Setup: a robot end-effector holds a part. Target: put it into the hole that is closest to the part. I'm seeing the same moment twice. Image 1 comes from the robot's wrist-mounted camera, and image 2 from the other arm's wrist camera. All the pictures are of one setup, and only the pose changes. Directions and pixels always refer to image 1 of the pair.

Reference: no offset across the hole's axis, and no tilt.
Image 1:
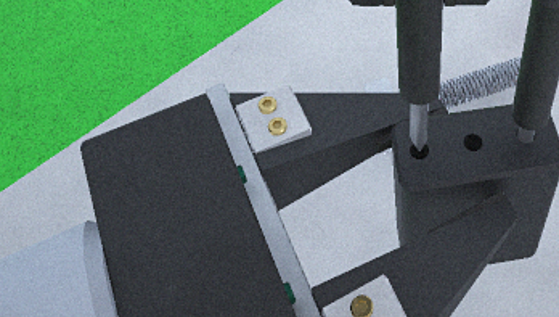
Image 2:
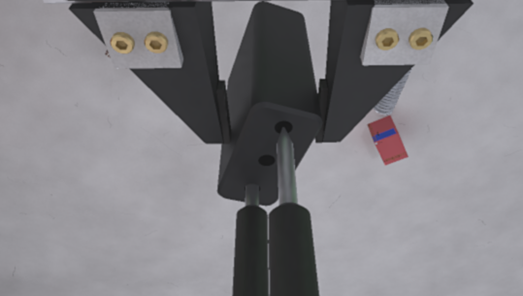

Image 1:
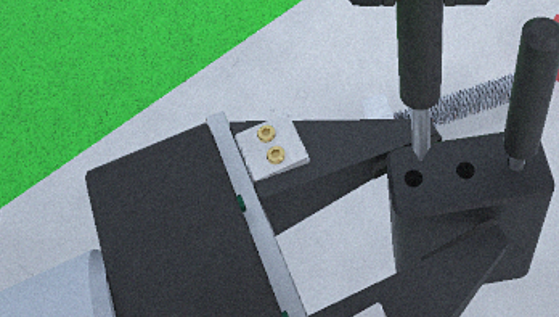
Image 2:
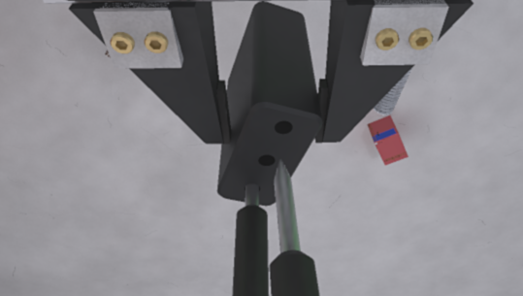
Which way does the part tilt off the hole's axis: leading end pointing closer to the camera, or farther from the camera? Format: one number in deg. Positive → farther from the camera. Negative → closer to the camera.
-3
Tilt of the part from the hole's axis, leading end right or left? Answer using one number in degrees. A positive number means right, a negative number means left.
0
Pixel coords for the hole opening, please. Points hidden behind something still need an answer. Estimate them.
(413, 178)
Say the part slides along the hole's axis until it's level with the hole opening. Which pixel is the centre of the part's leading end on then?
(420, 179)
